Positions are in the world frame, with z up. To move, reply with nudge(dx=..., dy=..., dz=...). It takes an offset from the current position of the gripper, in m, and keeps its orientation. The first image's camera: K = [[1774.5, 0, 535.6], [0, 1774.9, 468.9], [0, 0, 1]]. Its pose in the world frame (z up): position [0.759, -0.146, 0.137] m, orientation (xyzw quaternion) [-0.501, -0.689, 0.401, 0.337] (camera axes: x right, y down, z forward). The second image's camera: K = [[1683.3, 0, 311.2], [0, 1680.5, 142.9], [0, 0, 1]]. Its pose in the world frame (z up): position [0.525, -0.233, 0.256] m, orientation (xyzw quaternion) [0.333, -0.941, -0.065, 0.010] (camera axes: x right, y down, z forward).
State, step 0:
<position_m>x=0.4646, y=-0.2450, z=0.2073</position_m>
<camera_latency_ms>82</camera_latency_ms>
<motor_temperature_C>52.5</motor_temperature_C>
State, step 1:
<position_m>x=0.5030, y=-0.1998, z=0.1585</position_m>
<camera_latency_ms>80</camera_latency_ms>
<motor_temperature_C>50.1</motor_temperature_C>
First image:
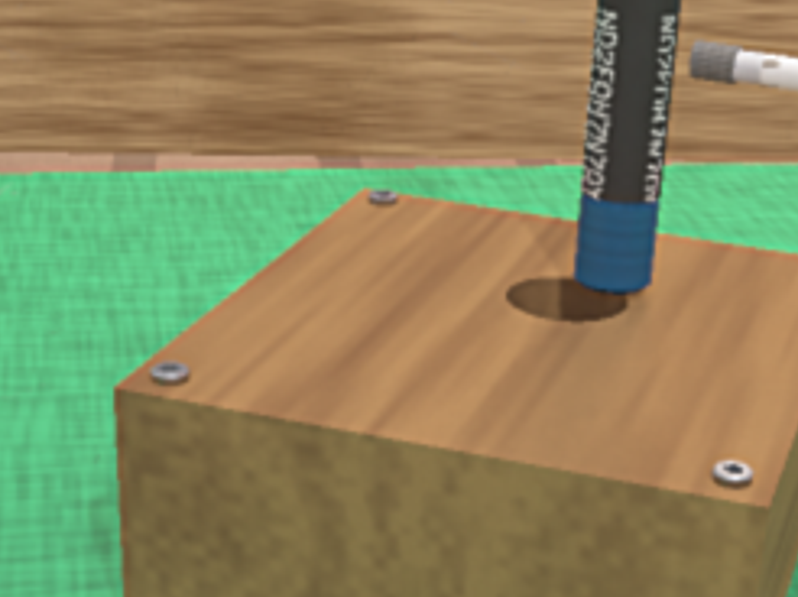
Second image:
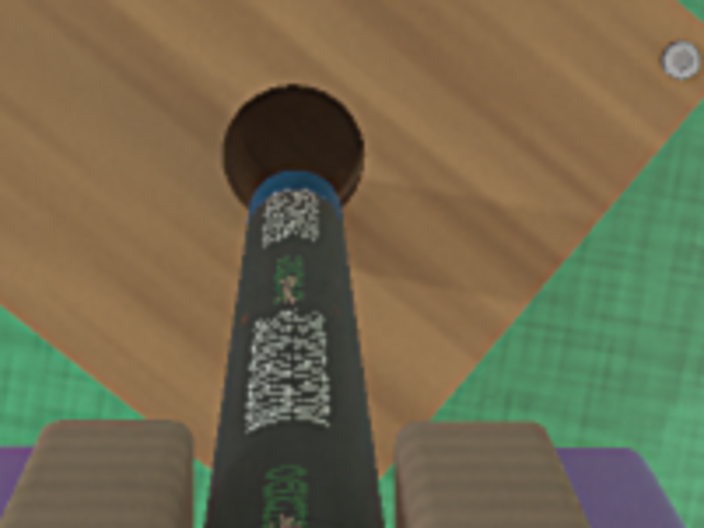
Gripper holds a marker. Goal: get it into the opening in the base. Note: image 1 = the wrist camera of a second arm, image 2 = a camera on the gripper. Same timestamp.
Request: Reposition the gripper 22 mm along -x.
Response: nudge(dx=-0.0220, dy=0.0000, dz=0.0000)
